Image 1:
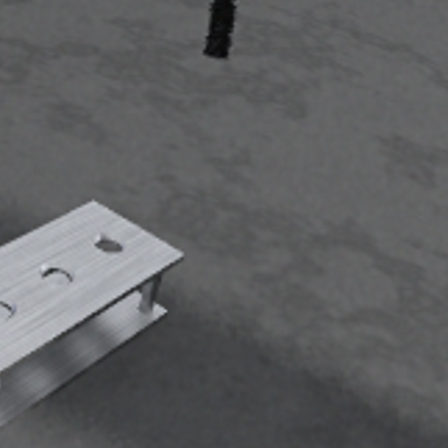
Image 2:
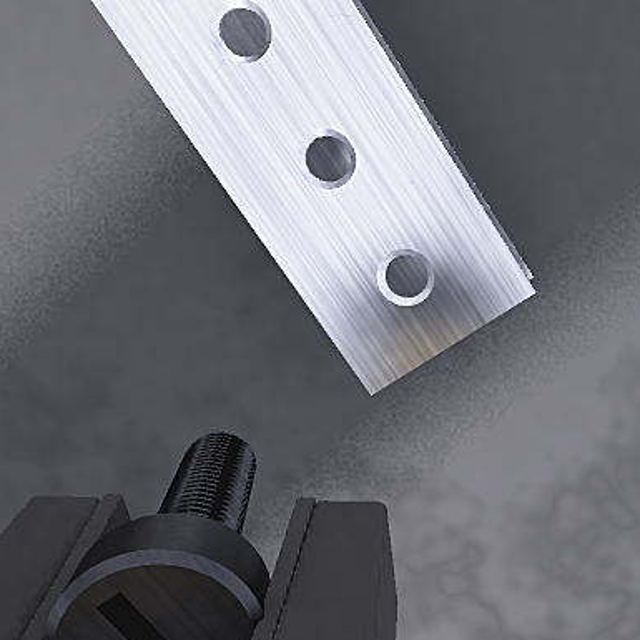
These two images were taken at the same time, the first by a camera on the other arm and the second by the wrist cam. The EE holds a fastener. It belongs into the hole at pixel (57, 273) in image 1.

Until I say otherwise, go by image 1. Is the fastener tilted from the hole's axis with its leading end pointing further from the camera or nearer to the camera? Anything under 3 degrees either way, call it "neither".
Nearer

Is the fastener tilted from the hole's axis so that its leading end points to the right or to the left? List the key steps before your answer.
Leading end at (216, 56)
10 mm back along its center line: (221, 20)
If it were straight, that would be at (224, 22)
The difference has a component of 2.9 px to the left
At about 3.75 px/mm, that's 2.9 / 3.75 = 0.8 mm
Its tail end leans asin(0.8 / 10) = 5° that way, so its leading end points to the right
Answer: Right

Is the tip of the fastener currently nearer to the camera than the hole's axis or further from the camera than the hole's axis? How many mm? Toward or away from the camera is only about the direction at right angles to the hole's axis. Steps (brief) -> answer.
Leading end at (216, 56), hole at (57, 273)
Gap along the axis ≈ 71.9 mm
Pushed straight in, it lands at (161, 266)
Its miss has a component of 30.2 px further from the camera
Scale that way ≈ 1.89 px/mm
Offset = 30.2 / 1.89 = 16.0 mm
Answer: 16.0 mm further

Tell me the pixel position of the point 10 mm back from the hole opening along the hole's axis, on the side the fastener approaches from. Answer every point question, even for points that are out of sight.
(62, 246)

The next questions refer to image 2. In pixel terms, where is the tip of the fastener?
(221, 462)

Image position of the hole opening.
(326, 159)

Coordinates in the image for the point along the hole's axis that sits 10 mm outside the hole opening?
(314, 158)

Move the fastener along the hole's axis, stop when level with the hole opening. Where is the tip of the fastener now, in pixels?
(338, 342)

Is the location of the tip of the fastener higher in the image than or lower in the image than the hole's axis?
Lower

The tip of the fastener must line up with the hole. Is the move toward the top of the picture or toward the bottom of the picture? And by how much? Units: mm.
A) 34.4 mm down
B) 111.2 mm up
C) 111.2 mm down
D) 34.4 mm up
D

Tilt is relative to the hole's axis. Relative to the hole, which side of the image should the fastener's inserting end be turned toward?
Right

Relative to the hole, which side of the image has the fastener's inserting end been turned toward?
Left
